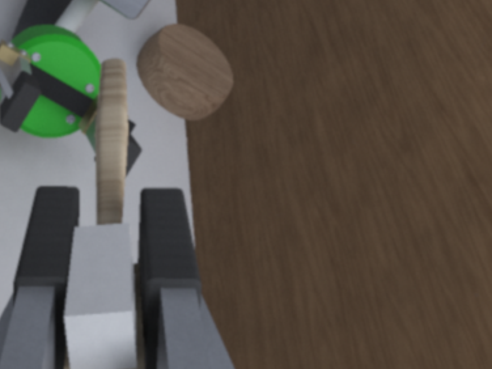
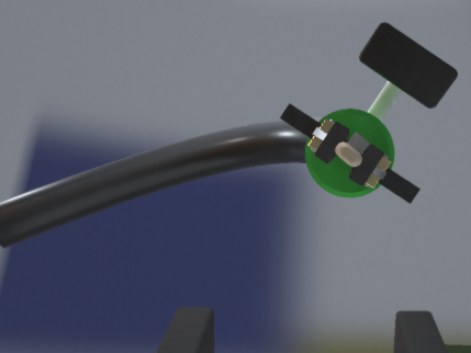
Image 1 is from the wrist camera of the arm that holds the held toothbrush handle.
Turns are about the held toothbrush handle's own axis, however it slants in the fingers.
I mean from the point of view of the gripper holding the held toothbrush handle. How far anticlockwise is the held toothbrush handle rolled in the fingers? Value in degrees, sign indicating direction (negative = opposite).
6
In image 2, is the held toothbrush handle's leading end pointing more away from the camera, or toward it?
toward
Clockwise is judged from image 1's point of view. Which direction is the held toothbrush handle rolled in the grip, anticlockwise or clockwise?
anticlockwise
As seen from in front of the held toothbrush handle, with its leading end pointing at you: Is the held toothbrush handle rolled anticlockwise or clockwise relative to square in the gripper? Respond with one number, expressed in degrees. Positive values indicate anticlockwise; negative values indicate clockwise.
-6
